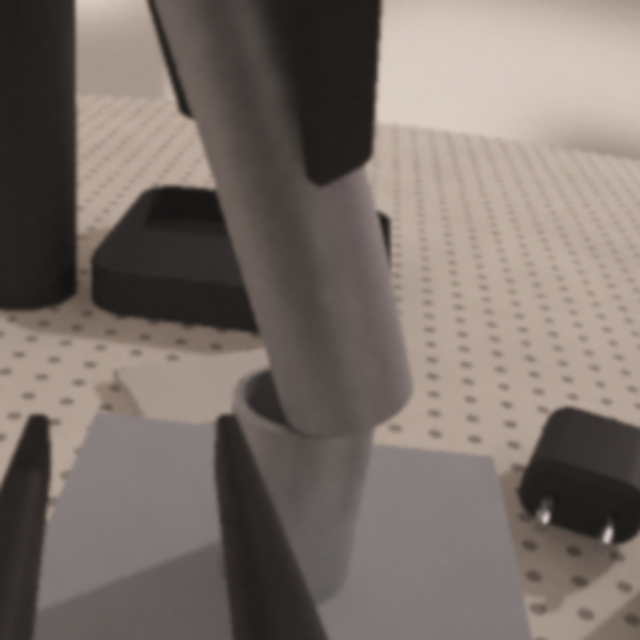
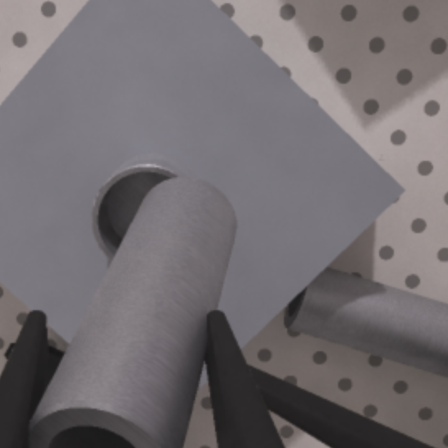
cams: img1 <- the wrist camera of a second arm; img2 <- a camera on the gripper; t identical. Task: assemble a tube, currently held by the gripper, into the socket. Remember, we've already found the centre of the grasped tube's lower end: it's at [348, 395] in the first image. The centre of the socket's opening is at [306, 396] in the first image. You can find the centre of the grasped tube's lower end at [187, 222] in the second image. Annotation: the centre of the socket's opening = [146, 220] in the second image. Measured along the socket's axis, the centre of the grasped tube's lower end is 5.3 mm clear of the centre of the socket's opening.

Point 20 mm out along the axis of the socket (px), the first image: [317, 300]
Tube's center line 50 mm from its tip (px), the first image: [279, 136]
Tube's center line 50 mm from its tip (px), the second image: [143, 340]
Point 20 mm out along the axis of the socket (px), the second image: [141, 235]
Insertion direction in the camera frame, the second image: [0.08, -0.23, 0.97]
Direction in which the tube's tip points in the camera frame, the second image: [0.23, -0.50, 0.83]
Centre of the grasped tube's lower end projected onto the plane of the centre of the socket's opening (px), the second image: [187, 219]
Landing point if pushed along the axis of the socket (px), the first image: [344, 420]
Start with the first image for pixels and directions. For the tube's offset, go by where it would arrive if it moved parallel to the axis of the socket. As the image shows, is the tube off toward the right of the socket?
Yes
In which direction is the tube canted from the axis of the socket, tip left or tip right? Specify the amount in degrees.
Right, 19°
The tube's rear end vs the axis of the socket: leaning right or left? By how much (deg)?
Left, 19°
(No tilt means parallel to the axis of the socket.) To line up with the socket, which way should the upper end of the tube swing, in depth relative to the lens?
Away from the lens
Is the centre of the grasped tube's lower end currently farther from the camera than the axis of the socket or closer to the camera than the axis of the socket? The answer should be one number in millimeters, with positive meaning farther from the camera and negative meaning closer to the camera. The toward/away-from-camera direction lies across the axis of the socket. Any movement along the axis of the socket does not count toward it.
-7
